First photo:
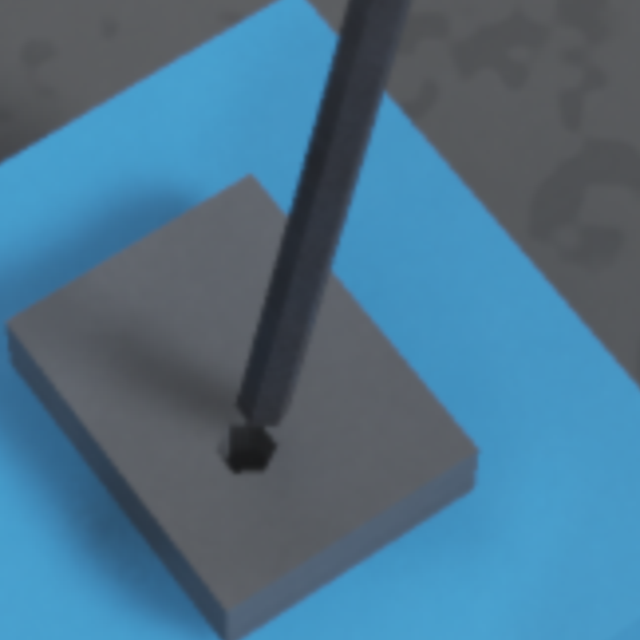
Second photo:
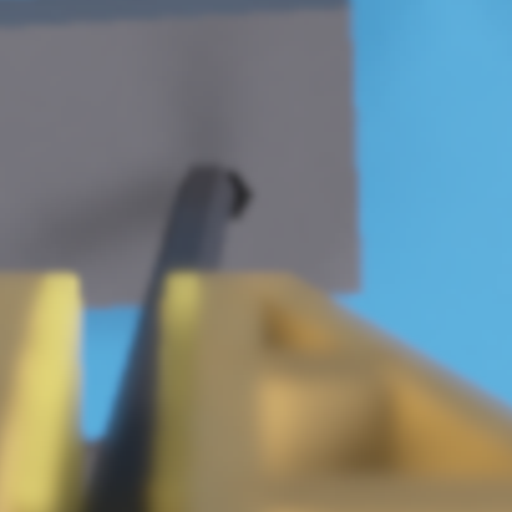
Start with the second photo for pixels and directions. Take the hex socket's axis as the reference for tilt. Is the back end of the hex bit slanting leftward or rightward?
It slants leftward.
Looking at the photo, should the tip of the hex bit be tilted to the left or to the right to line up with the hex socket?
To the left.
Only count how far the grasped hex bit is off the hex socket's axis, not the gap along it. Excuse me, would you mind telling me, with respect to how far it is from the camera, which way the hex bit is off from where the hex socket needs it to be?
Too near the camera
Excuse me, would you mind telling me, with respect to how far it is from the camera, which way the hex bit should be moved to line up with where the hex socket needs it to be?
Farther from the camera
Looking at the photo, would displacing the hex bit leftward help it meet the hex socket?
No
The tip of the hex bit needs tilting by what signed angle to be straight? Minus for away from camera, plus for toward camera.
+12.8°
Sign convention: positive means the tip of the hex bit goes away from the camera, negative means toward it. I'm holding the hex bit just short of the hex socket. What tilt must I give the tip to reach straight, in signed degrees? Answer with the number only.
-12.8
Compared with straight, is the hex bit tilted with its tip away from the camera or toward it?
It's tilted with its tip away from the camera.
